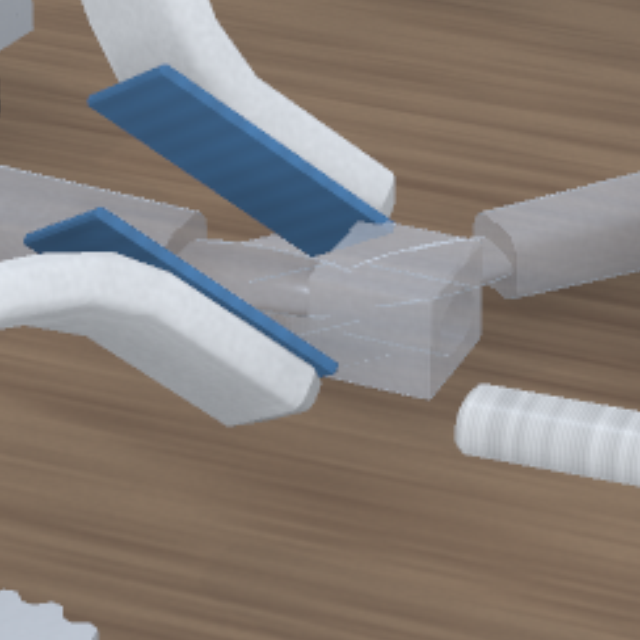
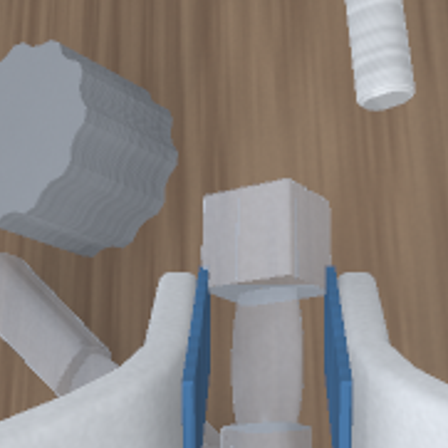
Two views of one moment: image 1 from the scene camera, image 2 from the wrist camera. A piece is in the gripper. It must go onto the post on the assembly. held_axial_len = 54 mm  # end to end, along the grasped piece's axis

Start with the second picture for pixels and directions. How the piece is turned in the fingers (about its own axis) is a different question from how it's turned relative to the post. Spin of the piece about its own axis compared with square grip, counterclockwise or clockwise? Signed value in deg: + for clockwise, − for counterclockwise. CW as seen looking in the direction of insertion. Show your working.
Across its leading end, its midline runs from [224, 206] to [311, 189]
Square in the fingers, that would run from [216, 198] to [317, 198]
So it's rolled about 32° counterclockwise
=> -32
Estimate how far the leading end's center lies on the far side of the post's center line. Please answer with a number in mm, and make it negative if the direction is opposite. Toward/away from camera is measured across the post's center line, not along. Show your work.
The second picture: leading end at [267, 198], post at [386, 101]
The first picture: leading end at [456, 320], post at [465, 417]
Let g be the gap along the axis, d the offset away from the second picture's camera, and s the offset to the right in the second picture
s ≈ -15.0 mm
In the second picture it looks 9.8 mm out along the axis: 0.9 g + 0.44 d + 0.03 s = 9.8
In the first picture it looks 2.3 mm out along the axis: 0.97 g - 0.23 d + 0.13 s = 2.3
Solving: g = 6.7 mm, d = 9.7 mm
=> +9.7
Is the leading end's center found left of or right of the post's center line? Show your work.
Leading end at [267, 198], post at [386, 101]
Gap along the axis ≈ 6.7 mm
Pushed straight on, it lands at [263, 147]
Its miss has a component of 126.7 px left
Scale that way ≈ 8.42 px/mm
Offset = 126.7 / 8.42 = 15.0 mm
=> Left
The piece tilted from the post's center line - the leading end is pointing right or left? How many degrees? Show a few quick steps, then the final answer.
Leading end at [267, 198]
20 mm back along its center line: [267, 366]
If it were straight, that would be at [278, 365]
The difference has a component of 11.9 px left
At about 8.89 px/mm, that's 11.9 / 8.89 = 1.3 mm
Its back end leans asin(1.3 / 20) = 4° that way, so its leading end points right
=> Right, 4 degrees
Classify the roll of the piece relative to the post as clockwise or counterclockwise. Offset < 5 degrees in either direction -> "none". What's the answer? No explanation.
none
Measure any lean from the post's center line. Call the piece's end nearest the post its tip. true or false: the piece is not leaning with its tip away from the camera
true
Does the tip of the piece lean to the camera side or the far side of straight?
It leans to the camera side, by 2°.
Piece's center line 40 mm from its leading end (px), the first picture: [54, 233]
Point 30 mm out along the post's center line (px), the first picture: [128, 356]
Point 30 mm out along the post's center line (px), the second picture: [420, 364]
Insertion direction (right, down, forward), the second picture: [-0.06, -0.89, 0.45]
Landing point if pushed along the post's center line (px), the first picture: [529, 333]
